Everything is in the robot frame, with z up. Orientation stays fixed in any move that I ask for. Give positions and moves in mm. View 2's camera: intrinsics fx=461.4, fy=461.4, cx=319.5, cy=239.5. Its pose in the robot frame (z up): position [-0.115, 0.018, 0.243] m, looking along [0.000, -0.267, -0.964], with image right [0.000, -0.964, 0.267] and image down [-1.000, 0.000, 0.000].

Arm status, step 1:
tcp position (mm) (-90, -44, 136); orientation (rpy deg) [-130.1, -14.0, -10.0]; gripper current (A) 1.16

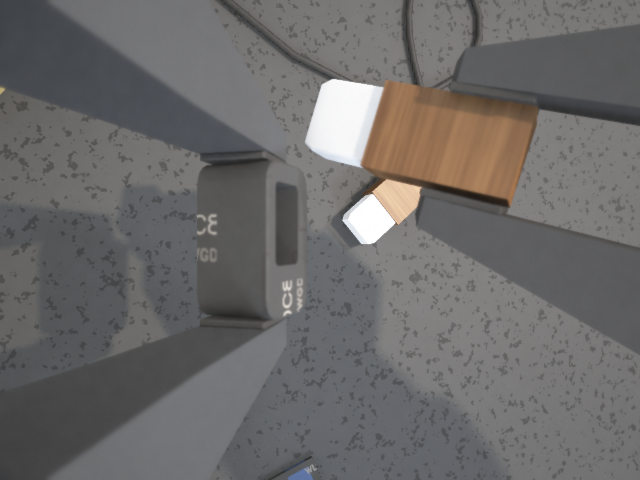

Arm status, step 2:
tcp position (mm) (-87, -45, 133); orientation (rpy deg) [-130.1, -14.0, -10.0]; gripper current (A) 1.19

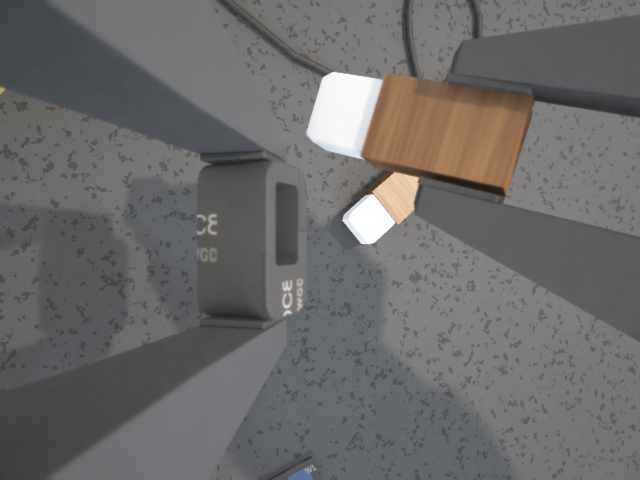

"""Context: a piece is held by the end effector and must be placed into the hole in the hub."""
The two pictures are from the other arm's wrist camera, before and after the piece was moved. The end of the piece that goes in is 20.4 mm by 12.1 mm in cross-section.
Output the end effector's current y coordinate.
-45

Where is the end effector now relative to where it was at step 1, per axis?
(3, -1, -3)

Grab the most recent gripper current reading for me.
1.19 A
